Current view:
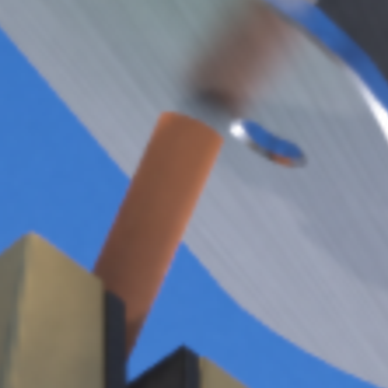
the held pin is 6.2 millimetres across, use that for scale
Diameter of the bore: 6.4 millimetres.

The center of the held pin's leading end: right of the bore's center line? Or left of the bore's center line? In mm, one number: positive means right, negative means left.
-6.6

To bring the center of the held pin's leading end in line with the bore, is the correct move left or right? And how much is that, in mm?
Right, 6.6 mm

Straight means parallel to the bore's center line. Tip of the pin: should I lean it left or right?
Right.

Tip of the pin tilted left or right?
Left

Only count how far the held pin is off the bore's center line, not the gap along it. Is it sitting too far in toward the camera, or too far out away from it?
Too far out away from it
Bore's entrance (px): (268, 144)
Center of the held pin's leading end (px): (191, 128)
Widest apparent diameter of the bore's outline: 72 px
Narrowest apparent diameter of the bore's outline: 24 px
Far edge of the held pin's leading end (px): (187, 137)
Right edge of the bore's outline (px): (300, 162)
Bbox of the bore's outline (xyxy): [236, 123, 300, 164]
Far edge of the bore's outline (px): (262, 153)
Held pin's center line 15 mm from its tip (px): (125, 280)
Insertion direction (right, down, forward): [0.48, -0.86, 0.14]
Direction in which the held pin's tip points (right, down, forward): [0.39, -0.91, 0.11]
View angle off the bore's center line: 70.9°
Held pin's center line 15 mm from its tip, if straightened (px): (110, 271)
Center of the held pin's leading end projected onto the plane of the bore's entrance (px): (200, 114)
